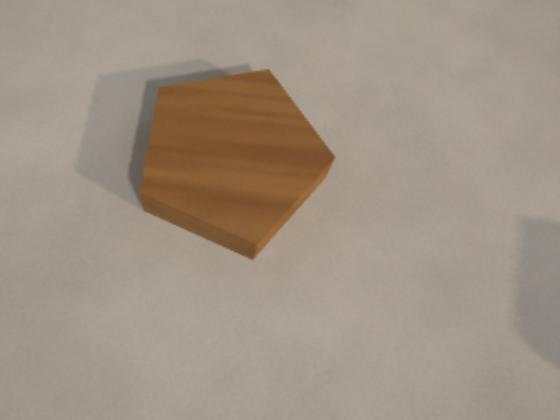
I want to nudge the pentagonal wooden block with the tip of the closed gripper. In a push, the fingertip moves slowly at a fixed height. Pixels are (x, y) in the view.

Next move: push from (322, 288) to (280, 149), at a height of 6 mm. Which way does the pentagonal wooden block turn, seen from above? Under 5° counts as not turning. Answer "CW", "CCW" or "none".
CCW
